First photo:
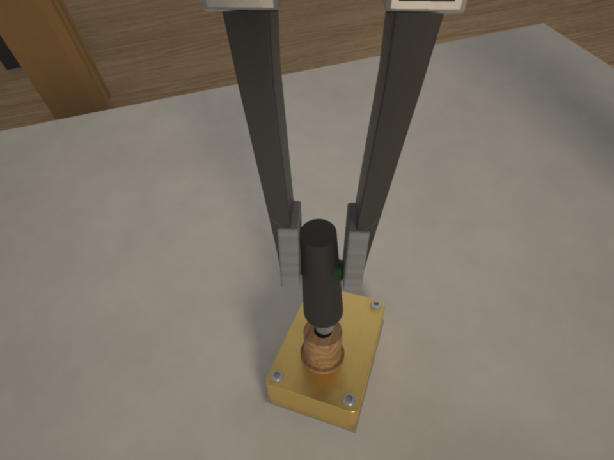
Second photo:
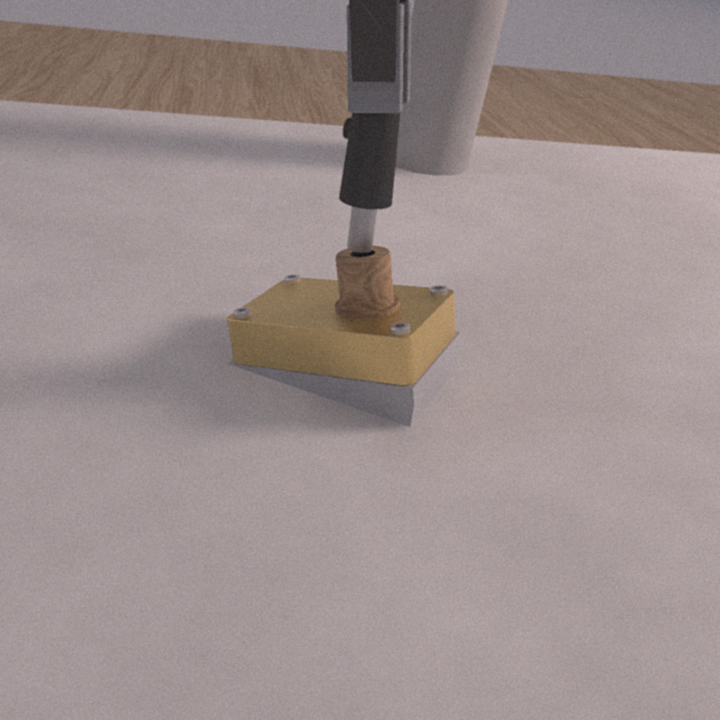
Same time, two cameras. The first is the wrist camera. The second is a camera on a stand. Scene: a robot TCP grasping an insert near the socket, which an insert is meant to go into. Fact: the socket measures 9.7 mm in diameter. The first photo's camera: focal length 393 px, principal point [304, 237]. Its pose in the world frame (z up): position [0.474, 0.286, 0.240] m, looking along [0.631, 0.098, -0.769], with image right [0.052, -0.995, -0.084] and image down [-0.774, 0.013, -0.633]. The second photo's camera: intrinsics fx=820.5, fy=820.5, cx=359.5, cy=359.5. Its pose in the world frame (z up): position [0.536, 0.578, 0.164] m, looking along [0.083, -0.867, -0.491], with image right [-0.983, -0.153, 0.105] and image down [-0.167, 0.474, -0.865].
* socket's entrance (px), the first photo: [323, 330]
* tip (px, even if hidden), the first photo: [324, 326]
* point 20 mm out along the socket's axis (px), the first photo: [323, 305]
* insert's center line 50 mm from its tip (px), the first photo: [320, 273]
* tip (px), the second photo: [359, 248]
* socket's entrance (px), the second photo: [362, 253]
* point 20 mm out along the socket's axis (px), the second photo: [358, 199]
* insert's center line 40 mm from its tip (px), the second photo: [372, 139]
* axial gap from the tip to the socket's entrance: 1.8 mm
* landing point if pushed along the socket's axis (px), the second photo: [360, 252]
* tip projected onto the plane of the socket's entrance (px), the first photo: [324, 328]

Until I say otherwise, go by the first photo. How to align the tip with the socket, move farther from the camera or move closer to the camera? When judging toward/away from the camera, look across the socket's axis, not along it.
closer

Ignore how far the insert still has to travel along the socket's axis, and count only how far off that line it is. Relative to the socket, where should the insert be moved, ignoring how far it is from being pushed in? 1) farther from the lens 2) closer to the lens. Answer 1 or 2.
2

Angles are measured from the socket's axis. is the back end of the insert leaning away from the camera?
no

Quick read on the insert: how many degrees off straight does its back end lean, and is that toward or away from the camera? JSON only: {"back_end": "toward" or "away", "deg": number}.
{"back_end": "toward", "deg": 12}

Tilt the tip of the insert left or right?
Left

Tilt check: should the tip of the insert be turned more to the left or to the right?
left

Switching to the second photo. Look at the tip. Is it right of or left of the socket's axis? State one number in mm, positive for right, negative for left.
-1.0

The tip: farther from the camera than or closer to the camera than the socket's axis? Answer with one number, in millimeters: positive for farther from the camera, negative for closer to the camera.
0.9

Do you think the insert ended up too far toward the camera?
No
